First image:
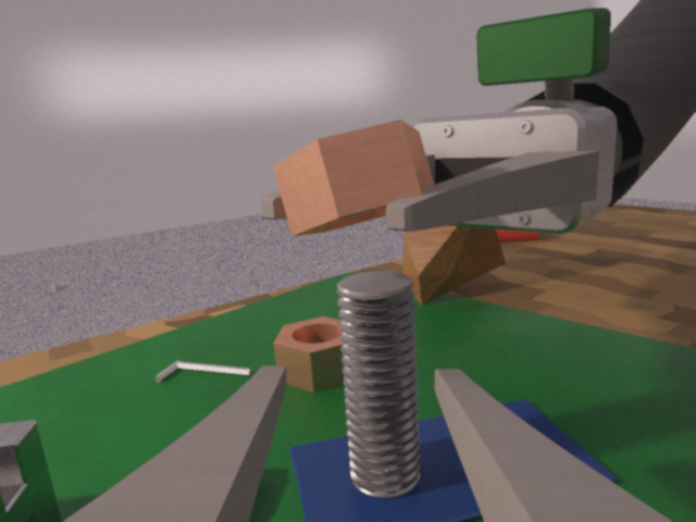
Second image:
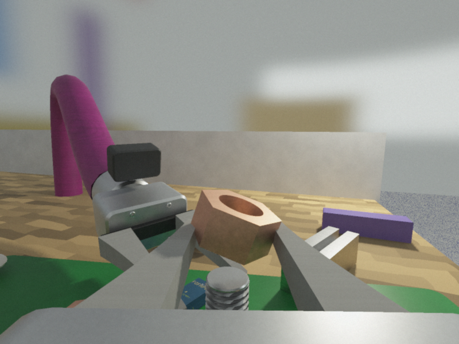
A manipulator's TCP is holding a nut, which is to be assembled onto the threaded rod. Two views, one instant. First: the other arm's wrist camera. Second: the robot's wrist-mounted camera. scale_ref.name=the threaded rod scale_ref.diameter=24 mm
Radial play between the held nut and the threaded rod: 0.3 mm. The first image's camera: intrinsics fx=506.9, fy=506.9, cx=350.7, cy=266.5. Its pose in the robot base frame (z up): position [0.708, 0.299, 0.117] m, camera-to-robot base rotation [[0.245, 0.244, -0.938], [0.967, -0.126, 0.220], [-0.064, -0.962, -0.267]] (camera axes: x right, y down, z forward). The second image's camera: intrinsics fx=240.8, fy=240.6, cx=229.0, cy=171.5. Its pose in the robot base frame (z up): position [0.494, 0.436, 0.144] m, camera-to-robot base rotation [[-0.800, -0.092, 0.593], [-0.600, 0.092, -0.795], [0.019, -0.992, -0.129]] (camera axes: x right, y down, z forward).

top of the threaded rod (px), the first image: (375, 281)
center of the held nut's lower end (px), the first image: (366, 216)
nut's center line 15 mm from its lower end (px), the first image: (352, 166)
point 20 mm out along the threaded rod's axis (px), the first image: (371, 216)
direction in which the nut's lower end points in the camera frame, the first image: [0.27, 0.96, 0.02]
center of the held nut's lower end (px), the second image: (228, 239)
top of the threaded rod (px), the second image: (227, 277)
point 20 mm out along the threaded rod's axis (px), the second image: (228, 241)
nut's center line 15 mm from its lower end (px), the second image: (237, 214)
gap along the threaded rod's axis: 20.2 mm
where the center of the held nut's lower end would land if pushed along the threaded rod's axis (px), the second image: (227, 274)
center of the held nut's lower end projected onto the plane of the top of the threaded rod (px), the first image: (370, 283)
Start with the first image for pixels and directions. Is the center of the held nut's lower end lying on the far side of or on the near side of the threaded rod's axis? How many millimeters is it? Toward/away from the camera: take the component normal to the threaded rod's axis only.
1.8 mm to the near side
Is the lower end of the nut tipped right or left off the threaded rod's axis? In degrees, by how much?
12° right
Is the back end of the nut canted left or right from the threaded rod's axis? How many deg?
12° left
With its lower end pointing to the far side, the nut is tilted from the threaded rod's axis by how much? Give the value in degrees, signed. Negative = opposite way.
-14
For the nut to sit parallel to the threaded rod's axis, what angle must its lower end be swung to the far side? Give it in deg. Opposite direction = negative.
14
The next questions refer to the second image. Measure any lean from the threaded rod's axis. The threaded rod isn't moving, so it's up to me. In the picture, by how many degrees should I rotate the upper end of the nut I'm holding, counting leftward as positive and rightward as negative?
18°
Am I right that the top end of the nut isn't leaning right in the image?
No
